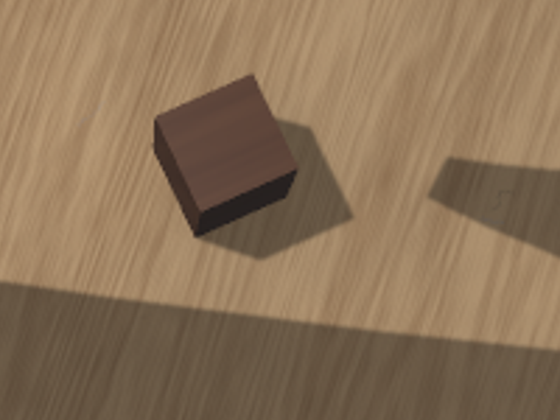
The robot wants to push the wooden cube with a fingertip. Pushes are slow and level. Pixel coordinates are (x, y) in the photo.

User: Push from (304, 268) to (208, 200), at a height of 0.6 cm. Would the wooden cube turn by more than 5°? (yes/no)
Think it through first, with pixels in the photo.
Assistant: In the photo, it goes mostly left.
The center of mass is at (222, 158). Projected to the push's height, it's at (220, 167).
The push's line passes below the center of mass.
Pushing left, below the center of mass, turns it clockwise.
Answer: yes
